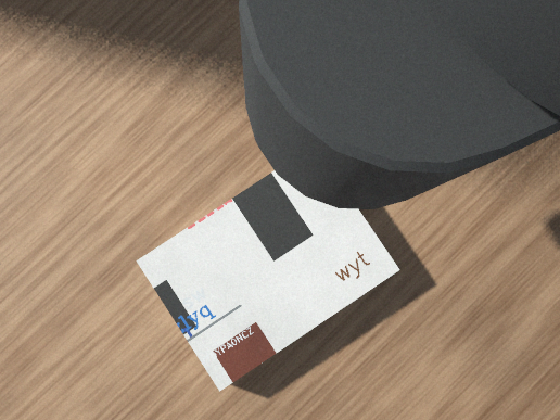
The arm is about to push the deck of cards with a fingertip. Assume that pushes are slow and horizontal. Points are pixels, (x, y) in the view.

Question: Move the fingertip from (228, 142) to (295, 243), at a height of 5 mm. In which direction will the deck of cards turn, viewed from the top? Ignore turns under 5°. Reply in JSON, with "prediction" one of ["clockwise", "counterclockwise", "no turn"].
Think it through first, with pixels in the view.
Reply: In the view, it goes mostly down.
The center of mass is at (267, 265).
The push's line passes right of the center of mass.
Pushing down, right of the center of mass, turns it clockwise.
Answer: {"prediction": "clockwise"}
